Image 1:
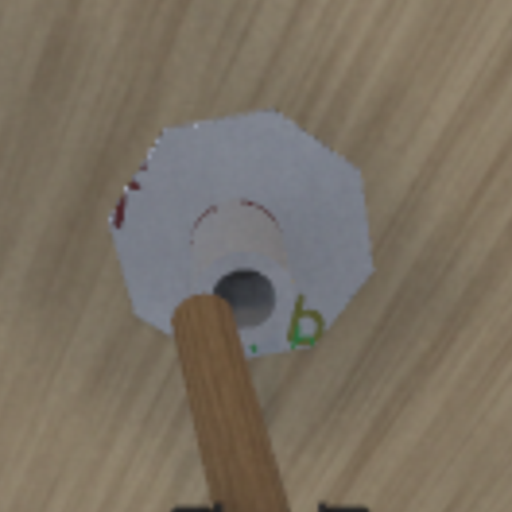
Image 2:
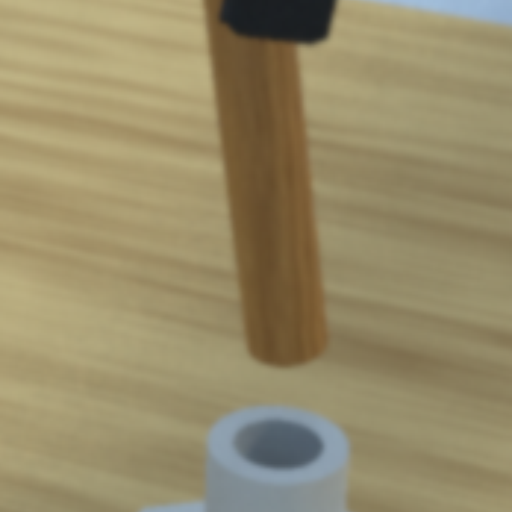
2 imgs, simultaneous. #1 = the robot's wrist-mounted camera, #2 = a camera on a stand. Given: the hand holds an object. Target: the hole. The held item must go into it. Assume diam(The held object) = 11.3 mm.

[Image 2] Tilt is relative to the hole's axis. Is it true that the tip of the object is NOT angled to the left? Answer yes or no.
yes
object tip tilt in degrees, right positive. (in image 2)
8
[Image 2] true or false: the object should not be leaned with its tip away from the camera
true
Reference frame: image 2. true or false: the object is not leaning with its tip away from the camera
false
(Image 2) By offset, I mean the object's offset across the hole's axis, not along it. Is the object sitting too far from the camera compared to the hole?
Yes
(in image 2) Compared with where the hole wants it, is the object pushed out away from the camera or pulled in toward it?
Pushed out
